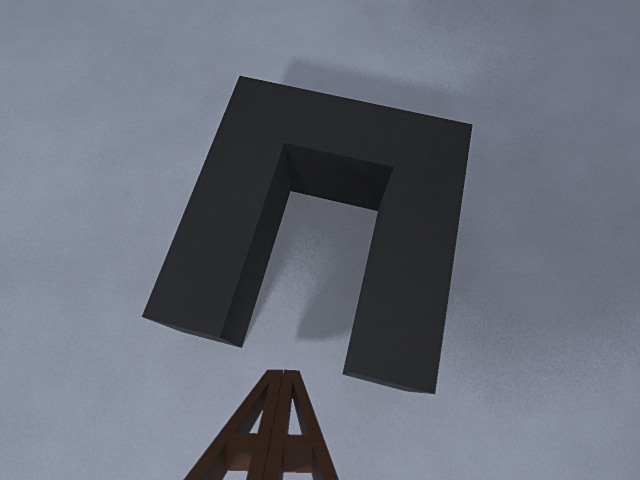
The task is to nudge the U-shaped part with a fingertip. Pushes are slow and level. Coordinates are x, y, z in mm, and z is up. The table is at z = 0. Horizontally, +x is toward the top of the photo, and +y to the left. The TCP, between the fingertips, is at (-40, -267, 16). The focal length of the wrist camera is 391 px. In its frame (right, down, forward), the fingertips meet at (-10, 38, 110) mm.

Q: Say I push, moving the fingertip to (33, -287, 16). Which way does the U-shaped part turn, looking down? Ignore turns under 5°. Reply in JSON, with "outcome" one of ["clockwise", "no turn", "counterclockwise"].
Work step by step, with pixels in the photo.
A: The push goes from (283, 377) to (346, 153).
In the photo, it goes mostly up.
The center of mass is at (325, 217).
The push's line passes through the center of mass.
Pushing up, through the center of mass, slides it with almost no turn.
Answer: {"outcome": "no turn"}

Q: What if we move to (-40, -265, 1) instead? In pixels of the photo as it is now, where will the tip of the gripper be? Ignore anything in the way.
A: (279, 377)

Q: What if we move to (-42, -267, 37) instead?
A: (275, 386)

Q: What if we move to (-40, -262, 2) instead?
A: (270, 377)
